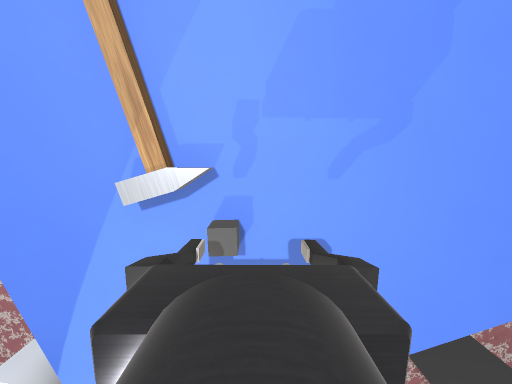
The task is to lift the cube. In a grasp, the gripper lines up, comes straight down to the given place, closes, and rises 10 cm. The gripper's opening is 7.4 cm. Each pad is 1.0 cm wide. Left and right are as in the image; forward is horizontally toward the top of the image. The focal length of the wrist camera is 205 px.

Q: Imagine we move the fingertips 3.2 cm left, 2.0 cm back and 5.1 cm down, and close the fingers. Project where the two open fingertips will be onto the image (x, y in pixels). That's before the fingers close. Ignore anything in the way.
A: (186, 244) and (258, 244)

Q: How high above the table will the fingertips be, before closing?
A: 0.2 cm

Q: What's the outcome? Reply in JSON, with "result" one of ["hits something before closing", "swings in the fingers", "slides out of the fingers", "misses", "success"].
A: {"result": "success"}
